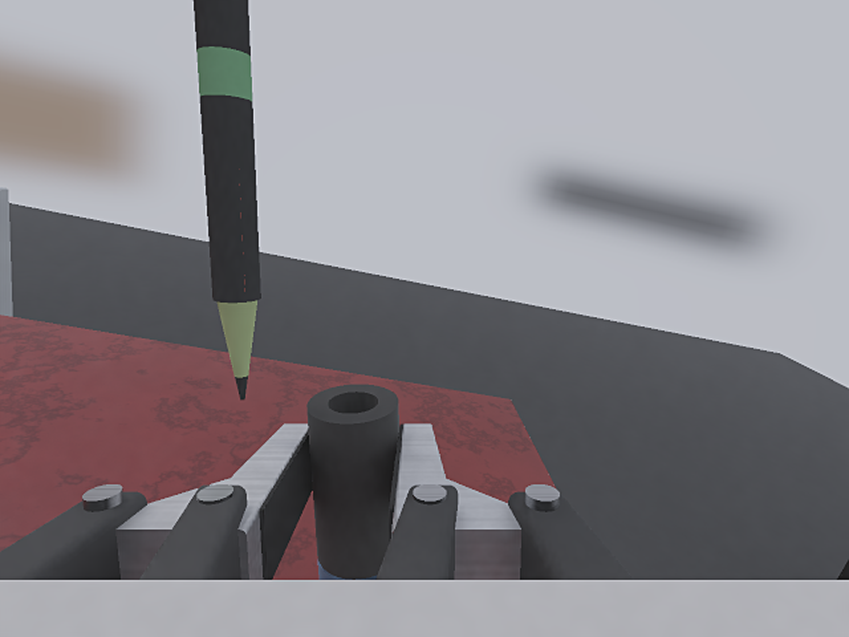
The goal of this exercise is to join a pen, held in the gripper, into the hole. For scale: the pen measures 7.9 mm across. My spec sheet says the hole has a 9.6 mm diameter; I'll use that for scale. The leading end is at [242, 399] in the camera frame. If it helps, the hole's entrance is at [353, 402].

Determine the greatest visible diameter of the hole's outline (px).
51

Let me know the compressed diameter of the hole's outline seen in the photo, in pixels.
22

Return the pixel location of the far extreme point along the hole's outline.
[350, 392]

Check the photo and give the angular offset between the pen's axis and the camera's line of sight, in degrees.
69

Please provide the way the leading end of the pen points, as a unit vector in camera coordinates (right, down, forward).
[-0.03, 0.98, 0.22]

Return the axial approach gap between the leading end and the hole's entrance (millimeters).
2.2

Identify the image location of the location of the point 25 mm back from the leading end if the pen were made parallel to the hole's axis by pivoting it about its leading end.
[227, 263]

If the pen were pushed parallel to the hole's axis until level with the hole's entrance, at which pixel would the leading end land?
[243, 410]

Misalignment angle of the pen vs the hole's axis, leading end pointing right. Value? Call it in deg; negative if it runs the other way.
-3

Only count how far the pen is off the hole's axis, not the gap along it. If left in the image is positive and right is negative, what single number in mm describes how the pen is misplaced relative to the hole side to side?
+19.8 mm

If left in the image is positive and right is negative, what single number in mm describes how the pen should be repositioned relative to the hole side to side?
-19.8 mm

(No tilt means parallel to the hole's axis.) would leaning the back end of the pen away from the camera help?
no

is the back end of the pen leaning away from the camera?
yes
